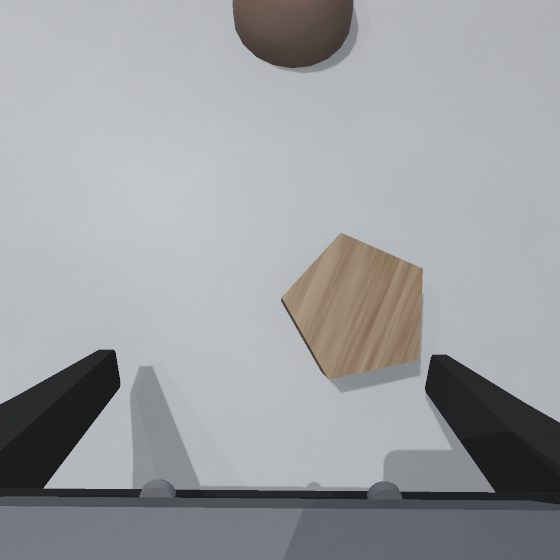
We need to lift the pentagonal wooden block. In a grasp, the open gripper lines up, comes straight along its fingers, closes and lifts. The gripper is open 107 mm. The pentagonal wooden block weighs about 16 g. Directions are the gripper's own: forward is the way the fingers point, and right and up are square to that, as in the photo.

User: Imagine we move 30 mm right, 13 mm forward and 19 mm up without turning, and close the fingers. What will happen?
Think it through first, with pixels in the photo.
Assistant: Open fingertips: [211, 304] and [499, 309]
Their height above the table: 8 mm
Way in: clear.
The fingers overlap it by 12 mm from their tips.
Width at the pads: 48 mm
Once gripped, the pads press on it head-on.
Weight: about 16 g
Center of mass: [352, 307]
The pads can hold that.
Answer: It's held firmly, and lifts cleanly.

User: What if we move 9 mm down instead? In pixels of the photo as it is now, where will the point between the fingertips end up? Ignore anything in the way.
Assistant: [274, 392]
